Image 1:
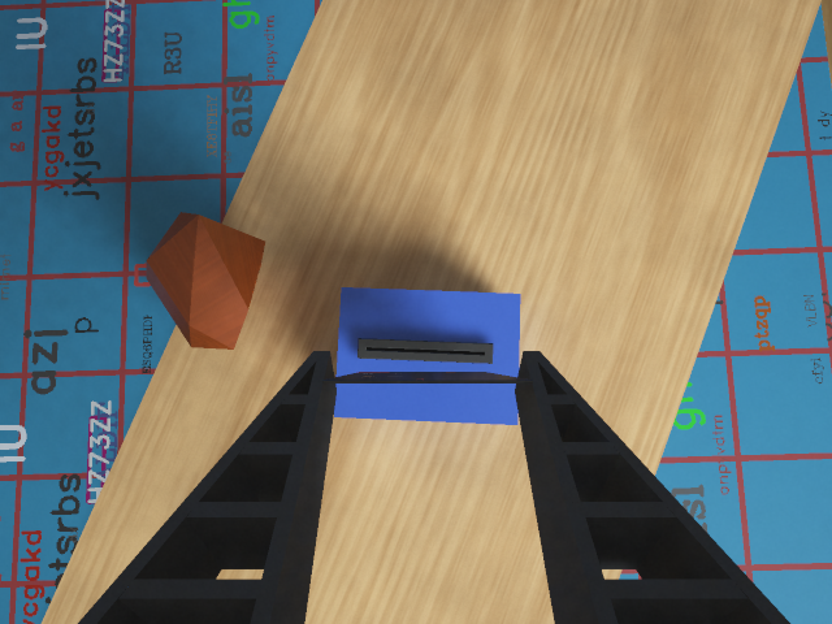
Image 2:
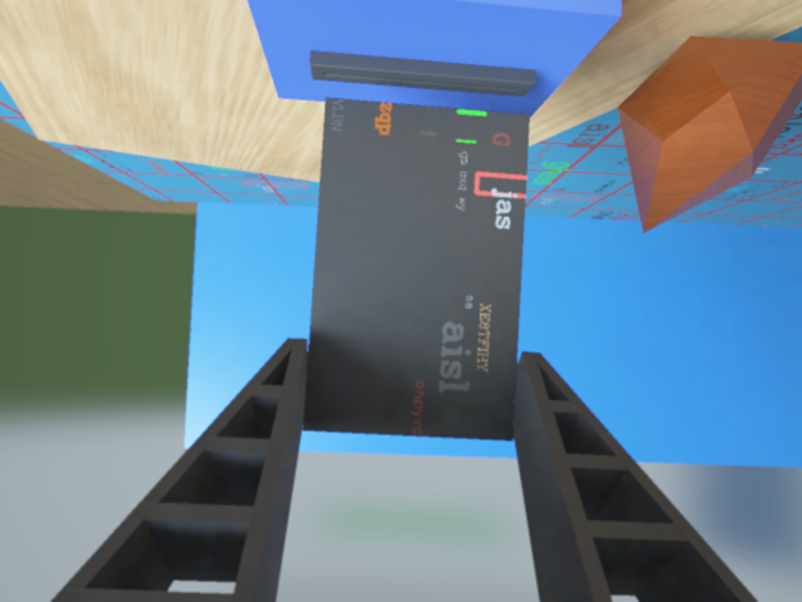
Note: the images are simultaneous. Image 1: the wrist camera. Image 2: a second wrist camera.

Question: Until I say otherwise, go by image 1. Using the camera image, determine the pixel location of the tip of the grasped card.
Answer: [422, 372]

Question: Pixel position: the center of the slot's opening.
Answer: [425, 350]

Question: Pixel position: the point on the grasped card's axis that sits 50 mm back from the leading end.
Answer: [424, 376]

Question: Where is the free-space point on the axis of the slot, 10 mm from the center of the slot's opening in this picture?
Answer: [425, 350]

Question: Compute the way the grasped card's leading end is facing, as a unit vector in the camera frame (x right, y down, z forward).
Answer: [0.00, 0.10, 0.99]

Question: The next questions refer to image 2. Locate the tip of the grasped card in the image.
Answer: [428, 106]

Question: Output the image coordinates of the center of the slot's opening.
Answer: [422, 82]

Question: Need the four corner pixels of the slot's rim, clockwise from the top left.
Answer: [329, 73], [513, 88], [512, 90], [329, 75]

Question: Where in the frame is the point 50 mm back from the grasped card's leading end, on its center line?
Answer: [417, 295]

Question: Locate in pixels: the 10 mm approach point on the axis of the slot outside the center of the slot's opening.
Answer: [421, 117]

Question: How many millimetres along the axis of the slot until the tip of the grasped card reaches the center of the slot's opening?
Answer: 10.8 mm

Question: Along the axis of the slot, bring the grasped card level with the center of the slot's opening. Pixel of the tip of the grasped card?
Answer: [430, 65]

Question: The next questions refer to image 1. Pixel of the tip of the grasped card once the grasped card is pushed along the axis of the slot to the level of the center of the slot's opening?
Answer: [423, 372]

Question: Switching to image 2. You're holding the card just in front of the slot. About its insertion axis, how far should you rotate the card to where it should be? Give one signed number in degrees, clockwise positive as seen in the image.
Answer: +2°

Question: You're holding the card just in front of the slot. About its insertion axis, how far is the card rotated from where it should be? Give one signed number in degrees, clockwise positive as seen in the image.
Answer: -2°

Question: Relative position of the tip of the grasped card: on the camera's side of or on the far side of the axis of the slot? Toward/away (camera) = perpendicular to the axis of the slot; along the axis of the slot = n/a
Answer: Camera's side

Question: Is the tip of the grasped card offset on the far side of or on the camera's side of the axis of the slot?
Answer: Camera's side

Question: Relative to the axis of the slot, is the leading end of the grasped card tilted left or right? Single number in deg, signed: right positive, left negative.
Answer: 1
